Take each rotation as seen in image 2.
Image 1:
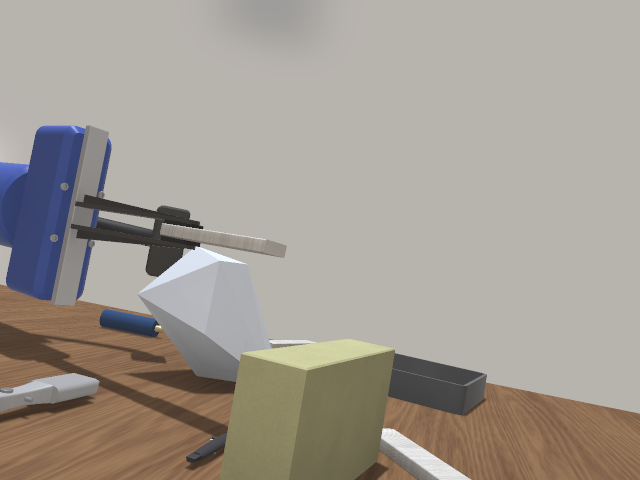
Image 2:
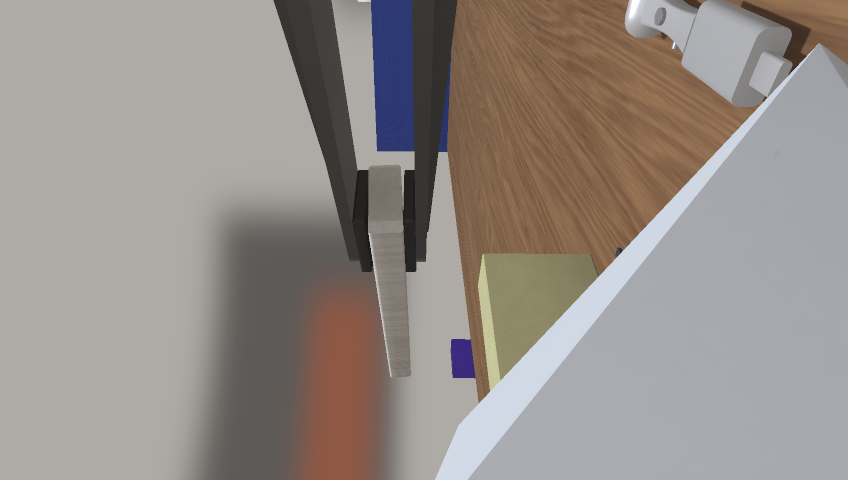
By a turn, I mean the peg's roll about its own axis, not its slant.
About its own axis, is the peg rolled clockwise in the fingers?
No
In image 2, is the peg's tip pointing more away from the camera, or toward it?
Away
